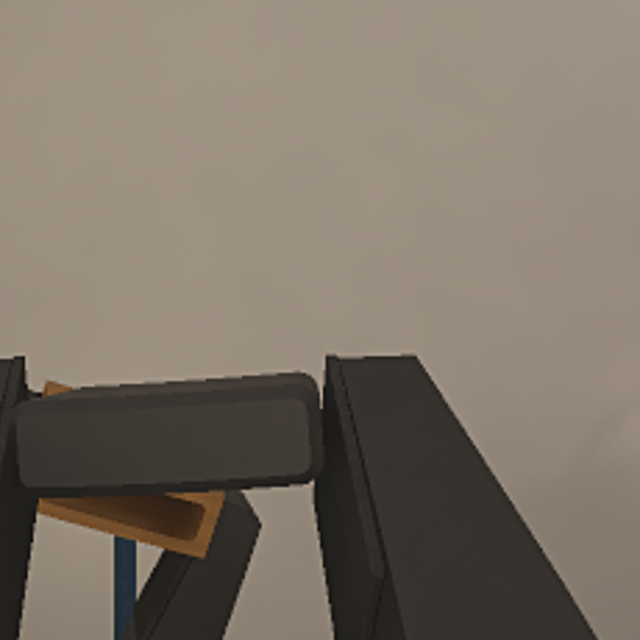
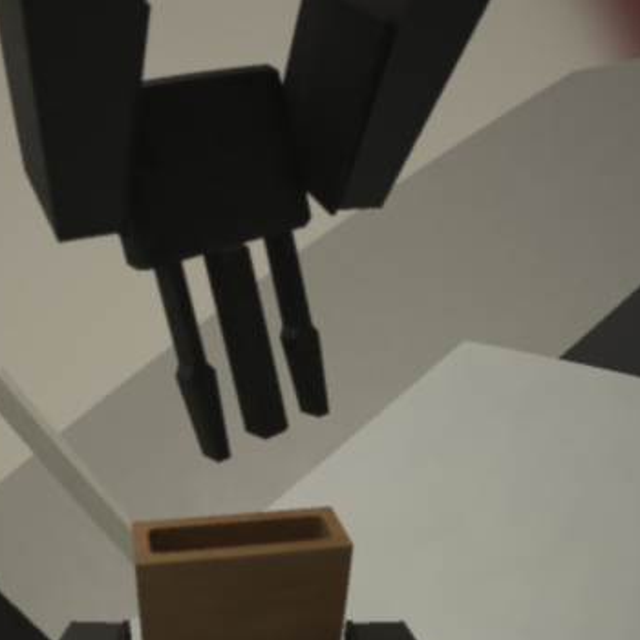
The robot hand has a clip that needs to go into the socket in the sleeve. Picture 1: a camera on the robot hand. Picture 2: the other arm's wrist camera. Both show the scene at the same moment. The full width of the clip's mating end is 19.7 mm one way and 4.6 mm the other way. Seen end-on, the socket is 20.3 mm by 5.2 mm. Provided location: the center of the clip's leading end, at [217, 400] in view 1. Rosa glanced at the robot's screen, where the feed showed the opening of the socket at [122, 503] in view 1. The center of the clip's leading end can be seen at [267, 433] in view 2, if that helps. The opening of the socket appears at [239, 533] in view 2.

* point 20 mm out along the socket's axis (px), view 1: [123, 561]
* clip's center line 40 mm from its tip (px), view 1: [171, 436]
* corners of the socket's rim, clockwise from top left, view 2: [147, 528], [321, 514], [334, 538], [150, 554]
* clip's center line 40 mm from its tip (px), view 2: [195, 126]
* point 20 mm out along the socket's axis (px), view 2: [242, 360]
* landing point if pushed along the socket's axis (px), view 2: [266, 464]
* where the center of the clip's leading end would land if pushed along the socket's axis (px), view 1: [214, 392]
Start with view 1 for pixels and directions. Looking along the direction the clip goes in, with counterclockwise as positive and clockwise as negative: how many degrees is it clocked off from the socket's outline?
21°
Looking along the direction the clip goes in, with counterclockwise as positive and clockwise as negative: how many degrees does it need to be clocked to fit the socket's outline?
-21°
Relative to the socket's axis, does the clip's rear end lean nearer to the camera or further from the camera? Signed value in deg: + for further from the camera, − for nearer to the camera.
-10
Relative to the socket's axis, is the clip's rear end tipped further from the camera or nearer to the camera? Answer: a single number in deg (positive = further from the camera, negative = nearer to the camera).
-10
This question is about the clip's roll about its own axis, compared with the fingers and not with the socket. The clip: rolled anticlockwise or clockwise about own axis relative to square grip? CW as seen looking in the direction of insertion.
anticlockwise
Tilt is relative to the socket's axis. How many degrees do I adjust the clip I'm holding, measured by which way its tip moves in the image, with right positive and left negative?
-9°
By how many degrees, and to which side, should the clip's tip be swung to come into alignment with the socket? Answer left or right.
9 degrees, left
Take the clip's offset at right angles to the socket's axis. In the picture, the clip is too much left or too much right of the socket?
Too much right
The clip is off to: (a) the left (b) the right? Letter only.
b
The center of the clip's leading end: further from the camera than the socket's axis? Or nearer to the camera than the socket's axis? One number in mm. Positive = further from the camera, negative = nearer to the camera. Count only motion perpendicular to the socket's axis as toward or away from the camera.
-12
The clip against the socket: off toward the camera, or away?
toward the camera
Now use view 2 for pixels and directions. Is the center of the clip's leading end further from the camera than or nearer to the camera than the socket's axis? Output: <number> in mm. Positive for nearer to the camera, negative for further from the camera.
-18
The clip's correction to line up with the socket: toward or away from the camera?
Toward
